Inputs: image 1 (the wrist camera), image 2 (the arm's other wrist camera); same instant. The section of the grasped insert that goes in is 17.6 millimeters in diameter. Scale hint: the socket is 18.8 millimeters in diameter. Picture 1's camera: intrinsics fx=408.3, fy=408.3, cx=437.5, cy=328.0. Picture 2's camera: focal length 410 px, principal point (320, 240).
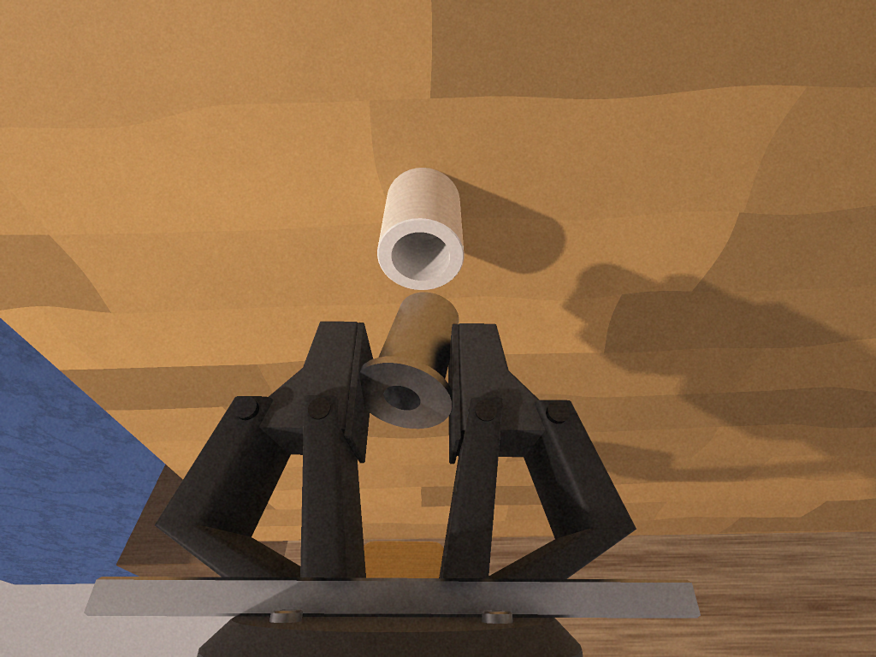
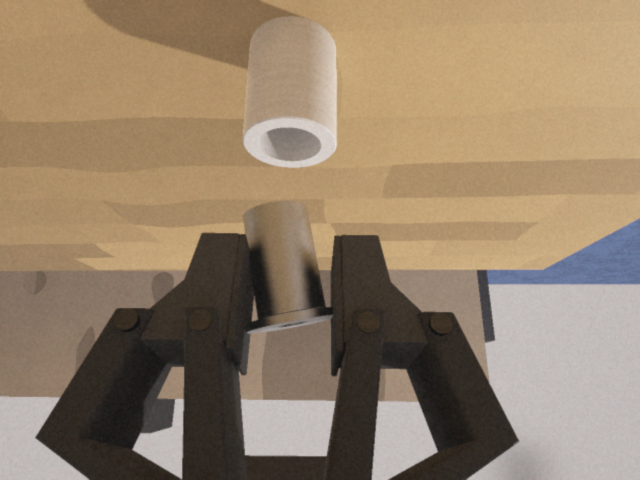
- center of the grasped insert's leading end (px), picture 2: (275, 213)
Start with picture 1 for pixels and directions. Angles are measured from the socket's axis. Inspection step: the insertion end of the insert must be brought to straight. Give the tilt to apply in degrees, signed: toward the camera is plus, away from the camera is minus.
3.2°
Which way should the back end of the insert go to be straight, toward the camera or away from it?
Away from the camera, by 3.2°.
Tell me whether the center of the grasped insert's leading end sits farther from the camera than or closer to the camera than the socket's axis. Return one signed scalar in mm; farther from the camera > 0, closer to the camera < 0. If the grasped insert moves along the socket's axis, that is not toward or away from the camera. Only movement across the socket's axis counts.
3.8
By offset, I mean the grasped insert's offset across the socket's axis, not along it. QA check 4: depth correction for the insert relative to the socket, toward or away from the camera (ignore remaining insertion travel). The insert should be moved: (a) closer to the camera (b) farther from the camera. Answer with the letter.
a
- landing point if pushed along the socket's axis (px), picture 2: (278, 138)
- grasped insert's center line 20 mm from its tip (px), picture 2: (287, 285)
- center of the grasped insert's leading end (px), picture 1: (428, 316)
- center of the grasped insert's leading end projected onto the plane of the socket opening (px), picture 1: (429, 267)
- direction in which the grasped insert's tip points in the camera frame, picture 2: [-0.18, -0.95, 0.25]
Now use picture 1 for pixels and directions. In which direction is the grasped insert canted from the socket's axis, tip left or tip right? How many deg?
11.3° right
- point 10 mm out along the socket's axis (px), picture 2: (288, 175)
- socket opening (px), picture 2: (289, 145)
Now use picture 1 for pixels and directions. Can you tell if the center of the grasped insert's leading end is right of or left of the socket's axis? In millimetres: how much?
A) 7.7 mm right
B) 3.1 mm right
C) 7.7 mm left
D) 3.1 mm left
B
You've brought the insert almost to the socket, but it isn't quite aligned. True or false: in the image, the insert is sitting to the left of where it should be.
False
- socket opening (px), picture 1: (420, 257)
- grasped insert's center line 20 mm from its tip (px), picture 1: (412, 367)
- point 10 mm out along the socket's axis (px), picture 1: (419, 277)
